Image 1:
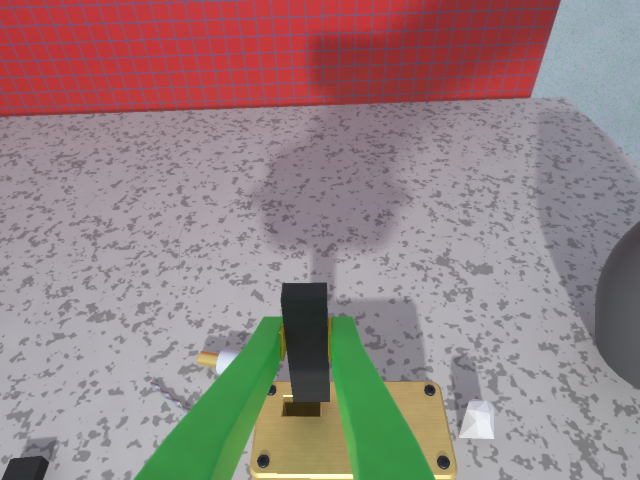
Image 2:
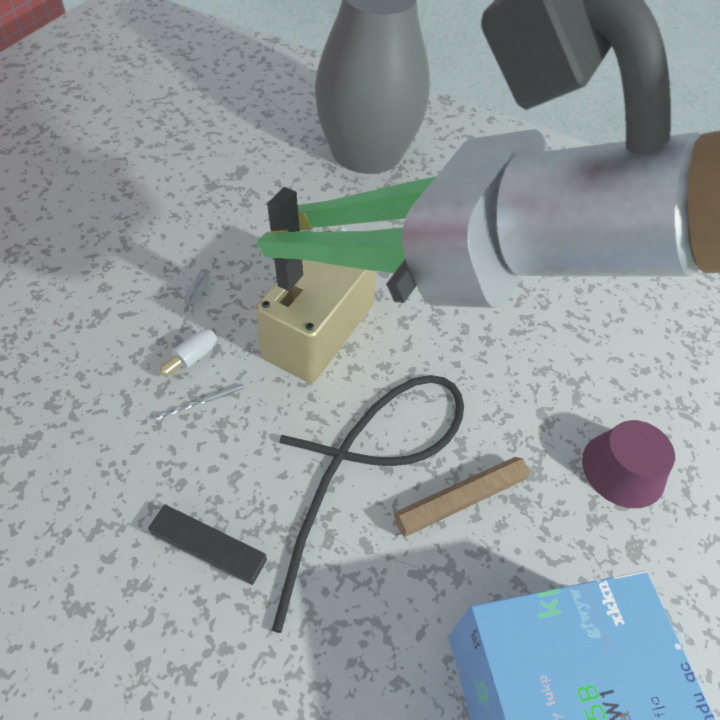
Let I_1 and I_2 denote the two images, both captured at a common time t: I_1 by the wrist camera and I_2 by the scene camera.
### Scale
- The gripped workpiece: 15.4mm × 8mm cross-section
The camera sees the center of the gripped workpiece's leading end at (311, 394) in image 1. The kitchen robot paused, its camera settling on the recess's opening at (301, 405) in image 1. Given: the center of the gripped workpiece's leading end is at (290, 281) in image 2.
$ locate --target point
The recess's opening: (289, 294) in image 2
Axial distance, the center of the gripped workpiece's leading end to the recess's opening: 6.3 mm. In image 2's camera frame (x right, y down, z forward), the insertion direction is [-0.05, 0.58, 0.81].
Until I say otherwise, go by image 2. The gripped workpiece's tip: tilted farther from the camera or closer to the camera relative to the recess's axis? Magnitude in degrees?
Closer, 1°
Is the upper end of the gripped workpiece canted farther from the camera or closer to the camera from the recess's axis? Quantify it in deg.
Farther, 1°
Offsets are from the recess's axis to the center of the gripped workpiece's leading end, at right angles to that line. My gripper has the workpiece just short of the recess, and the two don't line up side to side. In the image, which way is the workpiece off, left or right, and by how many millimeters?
Right, 1.1 mm
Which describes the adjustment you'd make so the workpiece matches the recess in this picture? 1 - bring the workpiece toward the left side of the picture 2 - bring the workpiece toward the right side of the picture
1
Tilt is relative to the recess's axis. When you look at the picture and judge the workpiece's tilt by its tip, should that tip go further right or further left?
The tip should go further left.
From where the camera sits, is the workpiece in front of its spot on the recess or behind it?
behind
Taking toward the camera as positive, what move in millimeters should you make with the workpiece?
4.8 mm
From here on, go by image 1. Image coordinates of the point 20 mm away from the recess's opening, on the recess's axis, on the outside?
(299, 381)
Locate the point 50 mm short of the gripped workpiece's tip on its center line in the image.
(306, 315)
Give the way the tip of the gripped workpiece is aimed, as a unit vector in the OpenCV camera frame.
[0.03, 0.78, 0.63]
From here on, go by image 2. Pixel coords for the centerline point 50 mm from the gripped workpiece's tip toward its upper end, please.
(283, 215)
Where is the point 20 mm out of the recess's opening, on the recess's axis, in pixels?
(288, 271)
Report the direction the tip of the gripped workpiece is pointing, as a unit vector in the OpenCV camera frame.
[0.00, 0.60, 0.80]
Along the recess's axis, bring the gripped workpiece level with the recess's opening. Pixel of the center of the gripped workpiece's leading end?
(291, 288)
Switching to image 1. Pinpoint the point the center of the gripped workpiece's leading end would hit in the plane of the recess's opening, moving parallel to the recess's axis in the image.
(312, 401)
